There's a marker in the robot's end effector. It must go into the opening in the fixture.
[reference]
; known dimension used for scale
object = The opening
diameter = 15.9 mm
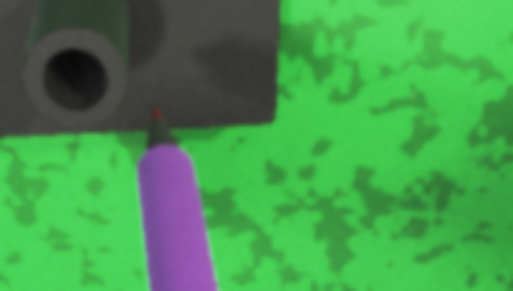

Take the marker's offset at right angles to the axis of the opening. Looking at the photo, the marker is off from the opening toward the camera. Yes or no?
No
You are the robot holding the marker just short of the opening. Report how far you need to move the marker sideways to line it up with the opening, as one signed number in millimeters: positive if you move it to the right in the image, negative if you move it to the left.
-19.7 mm
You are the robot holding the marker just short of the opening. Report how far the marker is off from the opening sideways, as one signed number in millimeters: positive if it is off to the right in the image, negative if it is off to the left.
+19.7 mm
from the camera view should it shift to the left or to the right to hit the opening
to the left
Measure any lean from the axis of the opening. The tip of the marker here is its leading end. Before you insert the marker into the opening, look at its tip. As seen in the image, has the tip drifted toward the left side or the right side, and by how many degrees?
The left side, 3 degrees
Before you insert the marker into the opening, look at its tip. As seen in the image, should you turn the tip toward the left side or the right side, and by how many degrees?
The right side, 3 degrees
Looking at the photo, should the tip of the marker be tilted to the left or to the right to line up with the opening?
To the right.
